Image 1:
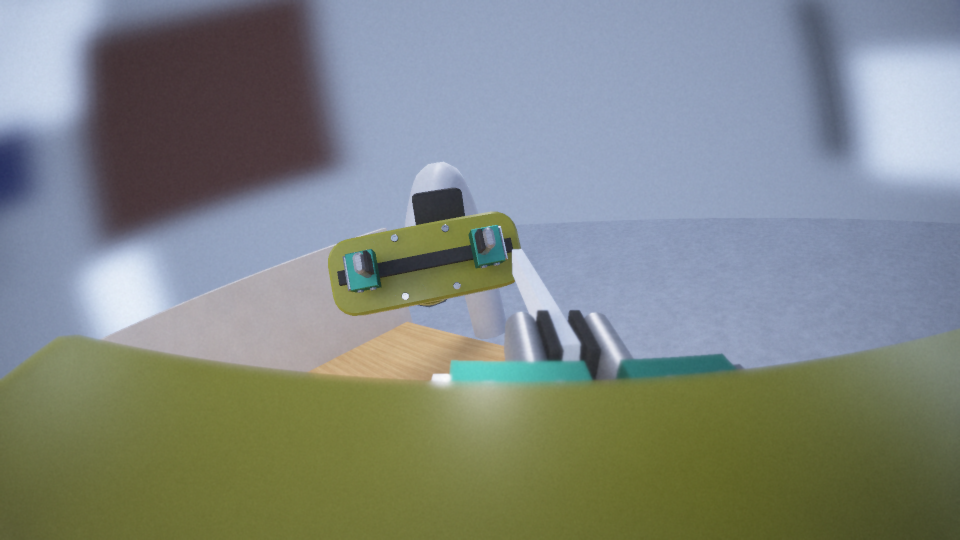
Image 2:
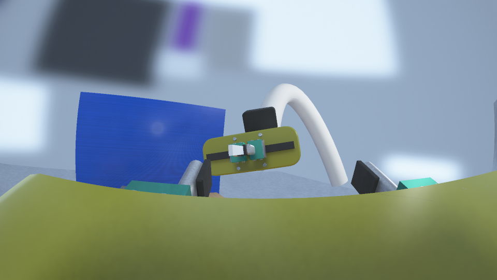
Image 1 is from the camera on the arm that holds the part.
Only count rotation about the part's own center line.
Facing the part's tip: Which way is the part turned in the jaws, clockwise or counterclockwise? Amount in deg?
5° clockwise

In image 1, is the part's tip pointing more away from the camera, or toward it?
away

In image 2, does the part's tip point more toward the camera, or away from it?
toward

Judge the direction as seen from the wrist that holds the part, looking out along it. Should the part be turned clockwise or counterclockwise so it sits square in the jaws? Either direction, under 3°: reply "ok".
clockwise
